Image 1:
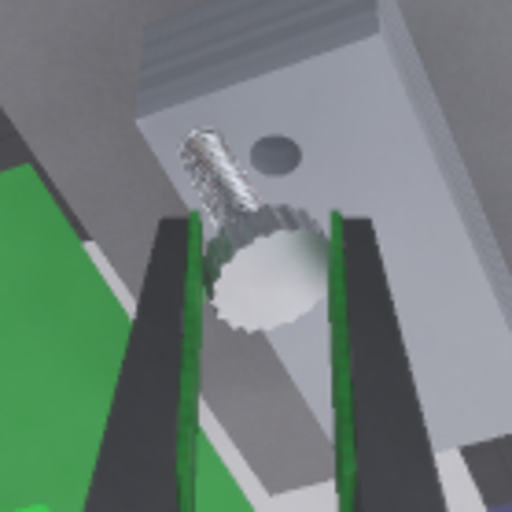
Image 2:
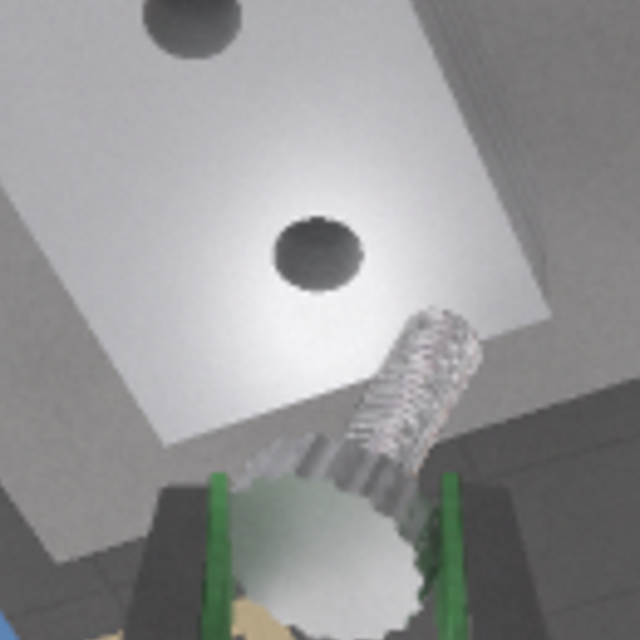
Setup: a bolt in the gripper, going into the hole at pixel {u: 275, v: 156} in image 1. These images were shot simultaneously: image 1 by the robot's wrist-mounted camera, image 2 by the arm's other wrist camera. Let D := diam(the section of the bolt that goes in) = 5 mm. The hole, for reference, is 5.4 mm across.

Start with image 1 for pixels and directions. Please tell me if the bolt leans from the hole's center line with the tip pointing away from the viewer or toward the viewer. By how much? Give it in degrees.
Away, 0.7°
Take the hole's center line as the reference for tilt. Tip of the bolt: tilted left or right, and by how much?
Left by 20.8°
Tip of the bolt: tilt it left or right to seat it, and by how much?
Right by 20.8°
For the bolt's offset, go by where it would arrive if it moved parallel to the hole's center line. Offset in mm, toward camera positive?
3.6 mm
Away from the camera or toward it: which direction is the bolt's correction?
Away from the camera.
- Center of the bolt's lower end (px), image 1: (201, 146)
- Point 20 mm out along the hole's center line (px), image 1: (276, 294)
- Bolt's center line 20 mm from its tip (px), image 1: (273, 278)
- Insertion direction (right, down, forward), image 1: [0.00, -0.71, 0.70]
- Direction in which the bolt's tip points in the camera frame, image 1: [-0.36, -0.67, 0.66]
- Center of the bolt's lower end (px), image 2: (442, 341)
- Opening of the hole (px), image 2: (317, 255)
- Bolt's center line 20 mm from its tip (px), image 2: (321, 557)
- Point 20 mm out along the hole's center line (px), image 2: (315, 479)
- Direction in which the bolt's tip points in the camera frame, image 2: [0.36, -0.67, 0.65]
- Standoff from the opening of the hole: 3.2 mm
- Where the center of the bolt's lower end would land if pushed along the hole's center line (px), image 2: (440, 307)
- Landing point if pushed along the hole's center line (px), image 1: (202, 126)
